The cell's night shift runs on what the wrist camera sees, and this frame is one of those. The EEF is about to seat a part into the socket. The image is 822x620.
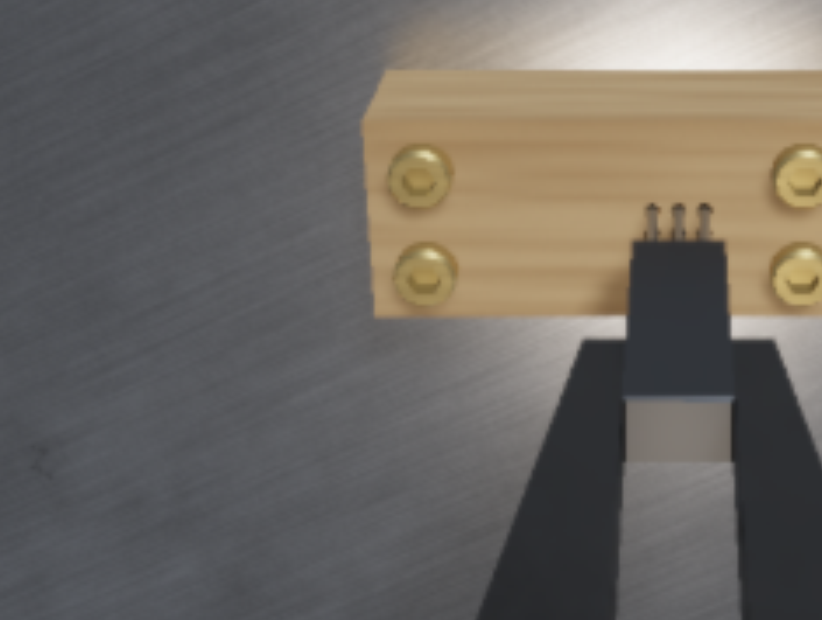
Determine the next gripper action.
It's lined up and straight, so guide it straight in.
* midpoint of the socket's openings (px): x=678, y=222
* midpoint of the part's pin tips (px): x=678, y=223
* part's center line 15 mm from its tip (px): x=678, y=323
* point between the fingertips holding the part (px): x=678, y=366
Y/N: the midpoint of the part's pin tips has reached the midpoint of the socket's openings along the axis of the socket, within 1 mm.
yes
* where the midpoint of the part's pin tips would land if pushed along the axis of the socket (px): x=678, y=222
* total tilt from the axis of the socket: 0°
